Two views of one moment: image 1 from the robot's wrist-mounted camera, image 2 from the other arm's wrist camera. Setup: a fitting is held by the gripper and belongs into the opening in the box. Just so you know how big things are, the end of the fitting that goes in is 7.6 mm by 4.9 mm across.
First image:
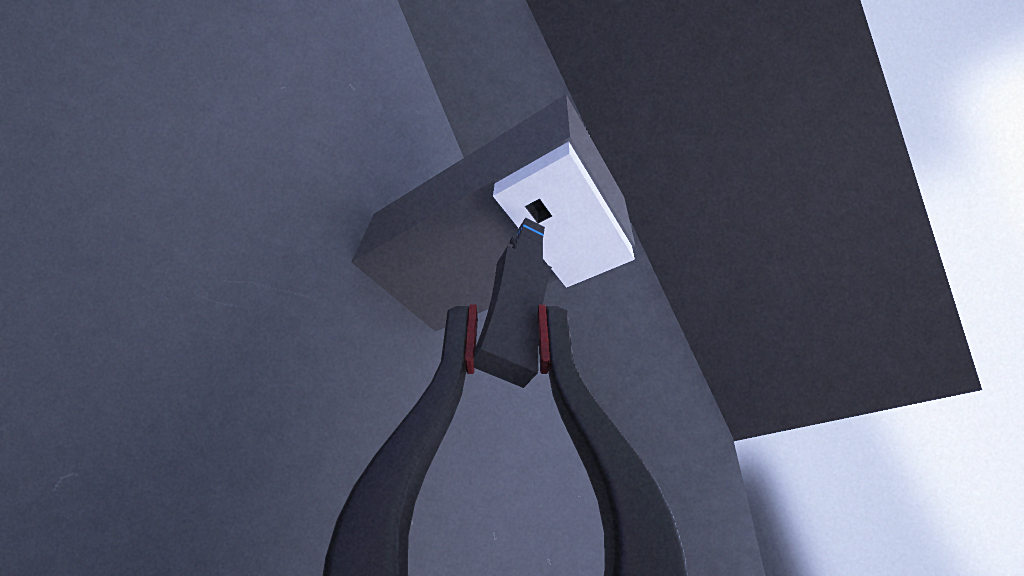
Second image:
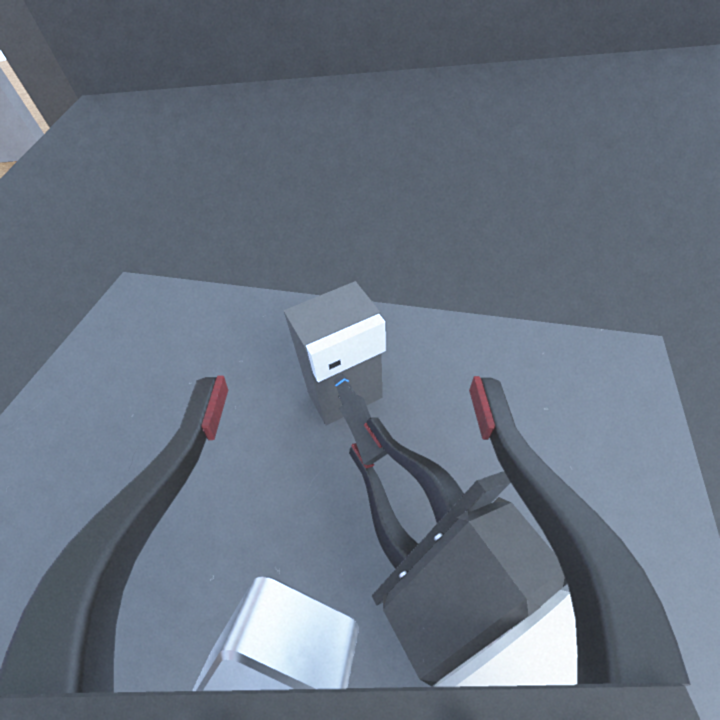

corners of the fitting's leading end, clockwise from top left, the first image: (525, 216), (545, 226), (538, 236), (519, 227)
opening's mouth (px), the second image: (334, 364)
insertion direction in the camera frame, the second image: [-0.47, -0.69, 0.55]
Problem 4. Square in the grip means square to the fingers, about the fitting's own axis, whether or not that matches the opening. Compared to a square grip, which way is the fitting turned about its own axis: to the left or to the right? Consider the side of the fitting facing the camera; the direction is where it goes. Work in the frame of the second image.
right
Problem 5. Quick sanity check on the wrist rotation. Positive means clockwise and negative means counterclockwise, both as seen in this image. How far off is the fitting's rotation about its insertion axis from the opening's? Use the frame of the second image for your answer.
-30.4°
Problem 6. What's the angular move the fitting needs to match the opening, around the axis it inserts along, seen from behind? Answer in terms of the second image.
30.4 degrees clockwise
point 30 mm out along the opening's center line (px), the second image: (355, 397)
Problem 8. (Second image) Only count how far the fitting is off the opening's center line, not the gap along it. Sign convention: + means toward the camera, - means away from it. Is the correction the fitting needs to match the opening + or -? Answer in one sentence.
The correction is +.
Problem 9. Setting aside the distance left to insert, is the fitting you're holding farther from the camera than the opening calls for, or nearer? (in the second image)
Farther
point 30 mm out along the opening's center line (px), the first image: (537, 267)
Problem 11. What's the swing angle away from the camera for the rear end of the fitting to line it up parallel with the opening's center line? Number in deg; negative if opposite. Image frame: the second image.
-2.1
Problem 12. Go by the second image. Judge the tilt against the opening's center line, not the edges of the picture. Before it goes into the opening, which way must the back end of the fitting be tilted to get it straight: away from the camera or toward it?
The back end must be tilted 2.1° toward the camera.
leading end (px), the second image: (339, 377)
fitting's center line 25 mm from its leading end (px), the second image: (353, 408)
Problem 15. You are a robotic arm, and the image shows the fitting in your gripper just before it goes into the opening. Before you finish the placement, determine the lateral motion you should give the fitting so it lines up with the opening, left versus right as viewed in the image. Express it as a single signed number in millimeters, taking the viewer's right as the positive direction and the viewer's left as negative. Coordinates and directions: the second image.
+2.0 mm
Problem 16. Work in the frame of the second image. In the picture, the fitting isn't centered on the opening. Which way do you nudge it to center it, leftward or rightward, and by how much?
Rightward, 2.0 mm
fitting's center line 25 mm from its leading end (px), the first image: (522, 274)
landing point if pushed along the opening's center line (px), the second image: (332, 367)
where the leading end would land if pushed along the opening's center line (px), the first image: (532, 209)
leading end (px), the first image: (531, 226)
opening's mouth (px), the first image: (538, 211)
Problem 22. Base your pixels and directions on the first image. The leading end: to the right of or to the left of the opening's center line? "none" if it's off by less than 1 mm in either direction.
left
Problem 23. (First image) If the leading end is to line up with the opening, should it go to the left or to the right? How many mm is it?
2.2 mm right
